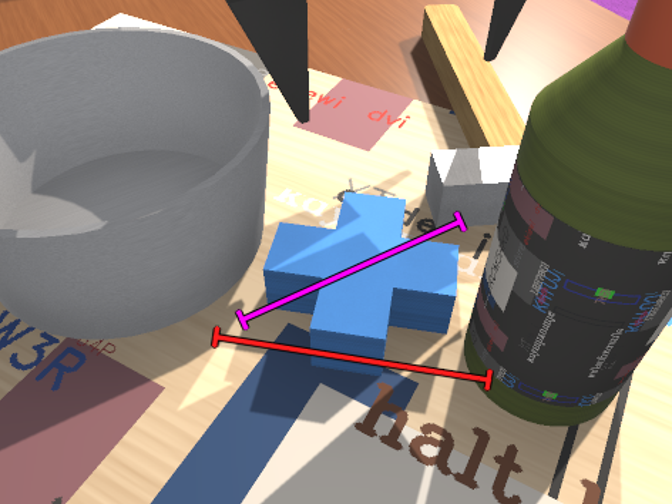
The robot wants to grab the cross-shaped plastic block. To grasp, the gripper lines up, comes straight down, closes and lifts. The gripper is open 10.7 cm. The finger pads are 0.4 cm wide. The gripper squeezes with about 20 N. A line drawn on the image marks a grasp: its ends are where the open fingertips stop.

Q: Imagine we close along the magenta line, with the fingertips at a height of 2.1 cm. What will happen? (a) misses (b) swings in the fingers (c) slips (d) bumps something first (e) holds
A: e
